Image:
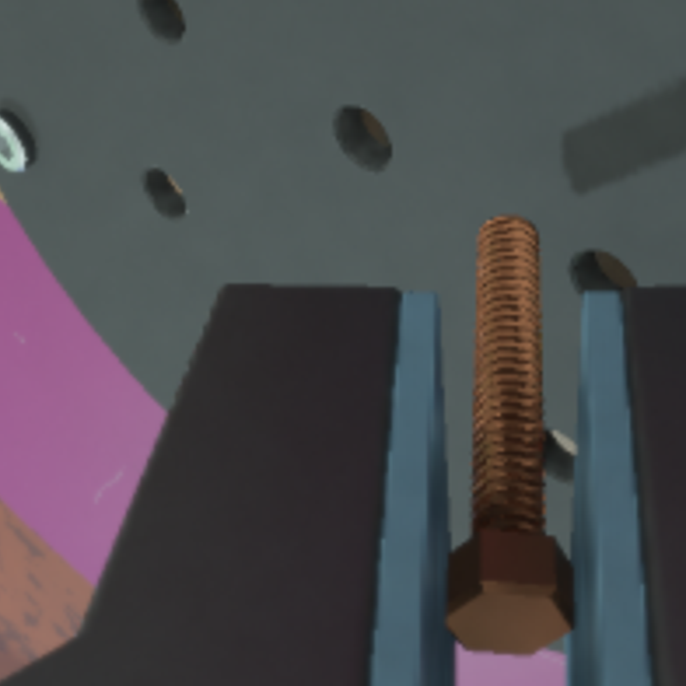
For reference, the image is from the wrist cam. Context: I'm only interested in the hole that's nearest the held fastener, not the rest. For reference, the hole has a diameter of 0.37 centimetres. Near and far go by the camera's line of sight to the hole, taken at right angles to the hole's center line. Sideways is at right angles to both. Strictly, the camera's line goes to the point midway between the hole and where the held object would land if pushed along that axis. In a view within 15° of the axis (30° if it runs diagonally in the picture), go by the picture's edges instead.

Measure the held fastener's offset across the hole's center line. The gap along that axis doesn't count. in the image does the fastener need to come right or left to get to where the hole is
right

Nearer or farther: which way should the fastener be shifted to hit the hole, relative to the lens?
Farther

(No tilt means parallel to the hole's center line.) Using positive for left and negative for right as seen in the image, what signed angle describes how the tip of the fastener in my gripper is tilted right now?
30°

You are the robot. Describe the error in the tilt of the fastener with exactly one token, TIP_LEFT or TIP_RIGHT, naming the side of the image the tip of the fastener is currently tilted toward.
TIP_LEFT
